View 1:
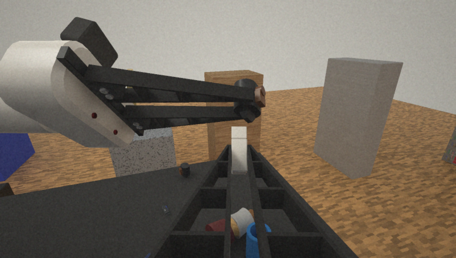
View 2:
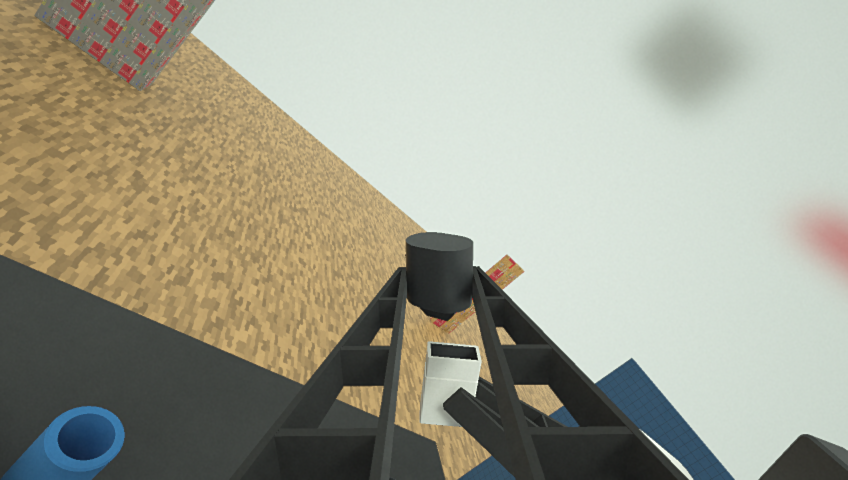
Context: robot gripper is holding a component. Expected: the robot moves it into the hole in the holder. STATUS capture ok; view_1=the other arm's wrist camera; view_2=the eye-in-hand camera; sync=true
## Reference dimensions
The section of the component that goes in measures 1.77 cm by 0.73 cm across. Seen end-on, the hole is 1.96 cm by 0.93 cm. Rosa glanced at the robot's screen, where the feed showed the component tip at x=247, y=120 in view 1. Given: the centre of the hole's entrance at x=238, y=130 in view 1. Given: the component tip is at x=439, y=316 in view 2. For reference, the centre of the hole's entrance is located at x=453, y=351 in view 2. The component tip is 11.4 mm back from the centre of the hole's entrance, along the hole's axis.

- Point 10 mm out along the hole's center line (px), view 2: x=457, y=331
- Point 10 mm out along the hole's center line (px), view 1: x=238, y=119
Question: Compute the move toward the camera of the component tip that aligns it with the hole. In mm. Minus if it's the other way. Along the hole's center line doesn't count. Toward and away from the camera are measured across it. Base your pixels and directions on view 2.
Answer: 7
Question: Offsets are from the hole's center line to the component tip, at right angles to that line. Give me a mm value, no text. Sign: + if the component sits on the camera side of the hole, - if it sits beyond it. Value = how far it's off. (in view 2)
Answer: -7
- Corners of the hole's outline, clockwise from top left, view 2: x=430, y=343, x=475, y=347, x=478, y=360, x=430, y=356
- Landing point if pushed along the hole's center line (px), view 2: x=436, y=339
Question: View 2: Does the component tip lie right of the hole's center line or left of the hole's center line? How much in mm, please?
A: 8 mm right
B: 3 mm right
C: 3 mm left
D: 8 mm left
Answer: D
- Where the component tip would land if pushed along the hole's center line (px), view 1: x=247, y=133
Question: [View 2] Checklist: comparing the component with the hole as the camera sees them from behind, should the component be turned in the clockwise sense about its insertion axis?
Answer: No
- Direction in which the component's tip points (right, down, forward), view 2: [0.01, 0.95, 0.32]
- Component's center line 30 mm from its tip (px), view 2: x=439, y=251
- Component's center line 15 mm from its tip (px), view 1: x=247, y=105
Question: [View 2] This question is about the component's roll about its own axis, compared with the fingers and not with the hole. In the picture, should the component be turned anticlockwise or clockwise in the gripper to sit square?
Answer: anticlockwise
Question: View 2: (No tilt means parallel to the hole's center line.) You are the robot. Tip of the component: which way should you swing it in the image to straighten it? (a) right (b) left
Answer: b
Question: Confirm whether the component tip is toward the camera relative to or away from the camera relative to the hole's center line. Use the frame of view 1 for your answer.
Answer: Away
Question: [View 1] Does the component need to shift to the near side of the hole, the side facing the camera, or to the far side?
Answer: near
